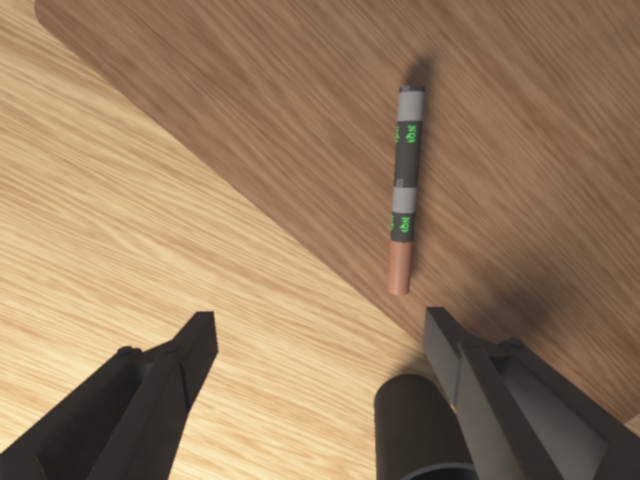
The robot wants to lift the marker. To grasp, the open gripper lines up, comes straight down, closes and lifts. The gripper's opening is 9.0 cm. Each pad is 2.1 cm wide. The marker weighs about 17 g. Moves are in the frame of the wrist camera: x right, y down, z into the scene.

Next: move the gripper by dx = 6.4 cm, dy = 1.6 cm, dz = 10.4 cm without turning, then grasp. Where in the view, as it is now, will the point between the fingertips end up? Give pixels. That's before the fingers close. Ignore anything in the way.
(406, 313)

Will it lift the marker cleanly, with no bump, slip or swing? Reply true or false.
false

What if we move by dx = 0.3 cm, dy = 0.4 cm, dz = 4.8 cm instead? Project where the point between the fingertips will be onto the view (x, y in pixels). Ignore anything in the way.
(324, 314)

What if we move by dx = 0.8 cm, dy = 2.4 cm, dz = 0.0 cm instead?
(338, 384)

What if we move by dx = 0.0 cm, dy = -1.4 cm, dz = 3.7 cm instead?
(320, 286)

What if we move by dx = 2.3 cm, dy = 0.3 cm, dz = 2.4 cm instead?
(366, 323)

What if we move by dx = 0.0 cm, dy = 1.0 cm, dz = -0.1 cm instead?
(320, 352)

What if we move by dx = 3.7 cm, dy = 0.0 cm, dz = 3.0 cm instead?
(391, 314)

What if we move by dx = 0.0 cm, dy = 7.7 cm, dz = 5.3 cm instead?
(320, 437)

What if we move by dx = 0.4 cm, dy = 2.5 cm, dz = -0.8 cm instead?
(329, 395)
